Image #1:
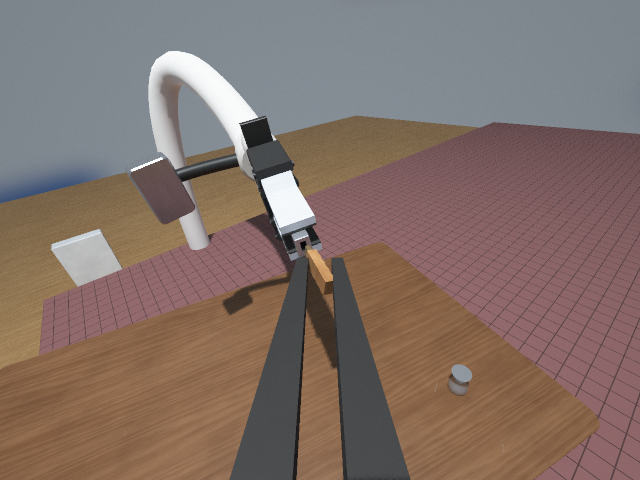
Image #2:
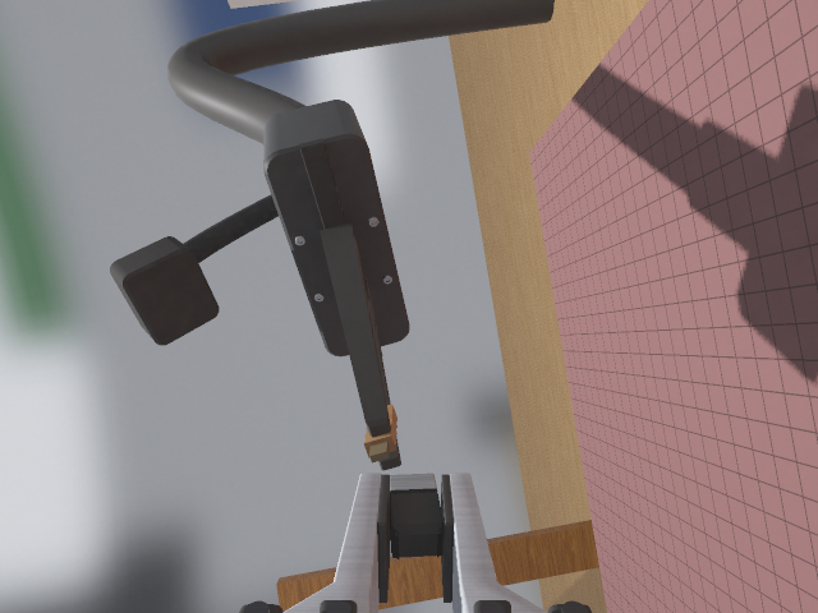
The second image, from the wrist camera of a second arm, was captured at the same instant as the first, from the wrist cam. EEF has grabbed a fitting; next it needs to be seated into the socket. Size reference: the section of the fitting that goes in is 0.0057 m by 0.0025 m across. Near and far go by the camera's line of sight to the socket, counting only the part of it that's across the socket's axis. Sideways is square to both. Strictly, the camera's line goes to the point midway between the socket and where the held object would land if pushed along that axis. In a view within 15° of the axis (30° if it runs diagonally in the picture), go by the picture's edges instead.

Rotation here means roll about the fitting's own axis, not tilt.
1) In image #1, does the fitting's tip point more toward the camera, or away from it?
Away
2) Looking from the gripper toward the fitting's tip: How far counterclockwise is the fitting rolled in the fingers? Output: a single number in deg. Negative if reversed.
-6
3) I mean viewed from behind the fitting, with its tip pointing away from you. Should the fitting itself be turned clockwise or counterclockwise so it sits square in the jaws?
Counterclockwise
